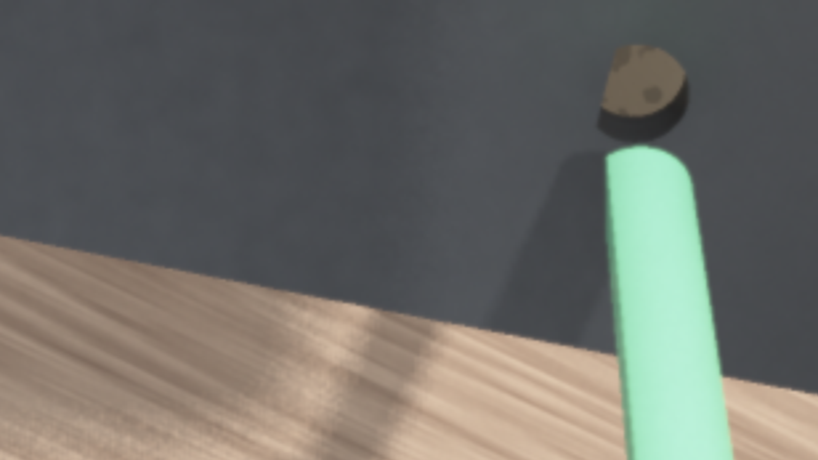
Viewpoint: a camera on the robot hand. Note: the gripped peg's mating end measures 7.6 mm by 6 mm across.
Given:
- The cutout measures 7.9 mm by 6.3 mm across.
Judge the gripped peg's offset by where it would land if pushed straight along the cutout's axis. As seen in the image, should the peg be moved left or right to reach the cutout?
Right
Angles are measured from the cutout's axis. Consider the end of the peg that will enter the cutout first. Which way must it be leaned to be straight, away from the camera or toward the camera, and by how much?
Away from the camera, 11°
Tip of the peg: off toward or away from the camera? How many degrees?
Toward, 11°
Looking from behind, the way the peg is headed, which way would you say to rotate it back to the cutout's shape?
Clockwise.
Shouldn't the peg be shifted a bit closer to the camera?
Yes
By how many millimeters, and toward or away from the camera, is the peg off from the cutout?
3.7 mm away from the camera.
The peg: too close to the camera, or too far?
Too far
